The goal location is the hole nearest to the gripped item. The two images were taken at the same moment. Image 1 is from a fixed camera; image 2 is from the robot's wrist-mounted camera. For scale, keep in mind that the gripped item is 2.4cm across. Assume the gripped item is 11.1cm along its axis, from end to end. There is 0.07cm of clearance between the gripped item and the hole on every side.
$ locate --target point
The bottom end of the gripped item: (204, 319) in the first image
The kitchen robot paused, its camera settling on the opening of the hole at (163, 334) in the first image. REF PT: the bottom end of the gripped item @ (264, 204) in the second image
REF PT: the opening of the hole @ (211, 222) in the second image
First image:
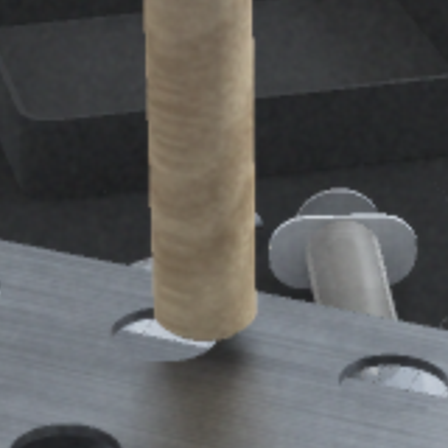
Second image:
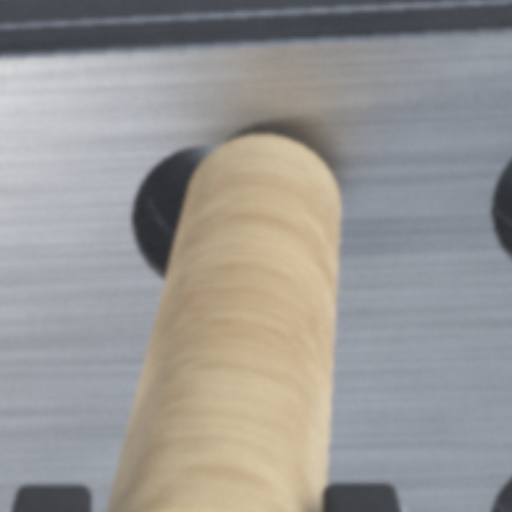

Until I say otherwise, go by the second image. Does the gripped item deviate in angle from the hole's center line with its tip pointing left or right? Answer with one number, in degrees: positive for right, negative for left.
0
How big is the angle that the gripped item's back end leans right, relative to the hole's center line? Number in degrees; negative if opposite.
0
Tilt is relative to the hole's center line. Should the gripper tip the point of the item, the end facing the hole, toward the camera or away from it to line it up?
Away from it
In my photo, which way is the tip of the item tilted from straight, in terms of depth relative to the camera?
Toward the camera
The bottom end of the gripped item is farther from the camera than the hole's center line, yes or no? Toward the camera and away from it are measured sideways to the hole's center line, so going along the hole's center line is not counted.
No
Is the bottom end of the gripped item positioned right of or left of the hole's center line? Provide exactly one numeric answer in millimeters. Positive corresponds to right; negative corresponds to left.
8
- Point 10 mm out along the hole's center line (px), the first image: (163, 297)
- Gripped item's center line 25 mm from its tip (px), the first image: (202, 227)
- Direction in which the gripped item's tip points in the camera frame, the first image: [0.07, 0.87, 0.49]
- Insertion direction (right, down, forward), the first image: [0.04, 0.88, 0.47]
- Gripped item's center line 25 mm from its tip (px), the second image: (254, 270)
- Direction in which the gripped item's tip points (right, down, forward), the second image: [0.06, -0.53, 0.85]
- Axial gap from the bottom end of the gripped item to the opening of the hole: 4 mm
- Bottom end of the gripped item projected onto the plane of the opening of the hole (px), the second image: (265, 196)
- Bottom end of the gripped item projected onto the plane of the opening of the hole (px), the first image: (204, 333)
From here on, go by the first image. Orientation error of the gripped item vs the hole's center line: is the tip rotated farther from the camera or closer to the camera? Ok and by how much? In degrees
1° farther
